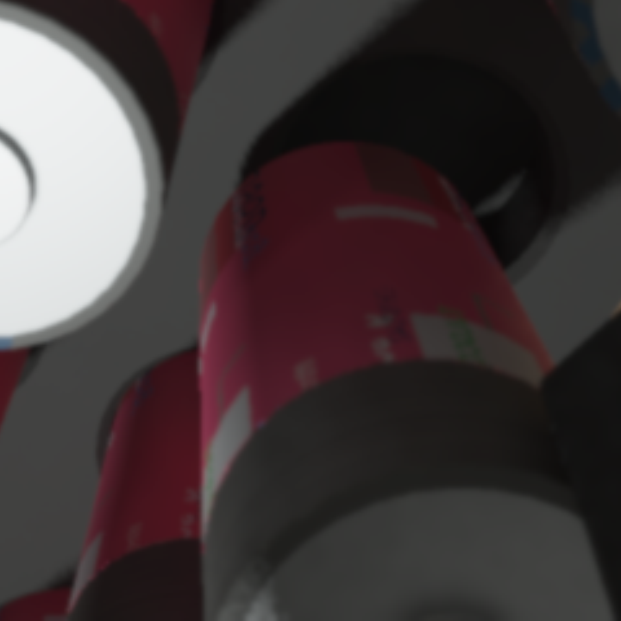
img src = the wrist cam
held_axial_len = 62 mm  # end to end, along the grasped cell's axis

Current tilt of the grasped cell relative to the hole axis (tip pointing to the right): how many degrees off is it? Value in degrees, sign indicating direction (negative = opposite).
-6

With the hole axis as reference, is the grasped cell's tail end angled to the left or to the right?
Right

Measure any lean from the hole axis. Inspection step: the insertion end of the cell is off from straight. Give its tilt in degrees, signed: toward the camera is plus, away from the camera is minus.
-5°

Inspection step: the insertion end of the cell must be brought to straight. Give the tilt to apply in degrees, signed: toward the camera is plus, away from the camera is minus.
5°

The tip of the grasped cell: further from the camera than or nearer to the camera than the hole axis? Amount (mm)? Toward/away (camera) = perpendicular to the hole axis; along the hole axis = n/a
Further, 5.1 mm

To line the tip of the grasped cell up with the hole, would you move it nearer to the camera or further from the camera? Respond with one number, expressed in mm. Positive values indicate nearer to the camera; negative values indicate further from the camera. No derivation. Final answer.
5.1
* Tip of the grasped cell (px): (342, 275)
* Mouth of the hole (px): (416, 187)
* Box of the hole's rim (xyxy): [279, 60, 556, 305]
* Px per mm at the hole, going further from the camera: 7.4
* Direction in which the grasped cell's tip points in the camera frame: [-0.03, -0.23, 0.97]
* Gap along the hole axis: 10.4 mm
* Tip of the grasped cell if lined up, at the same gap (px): (423, 229)
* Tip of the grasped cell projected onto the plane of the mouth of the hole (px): (340, 230)
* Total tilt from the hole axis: 8°
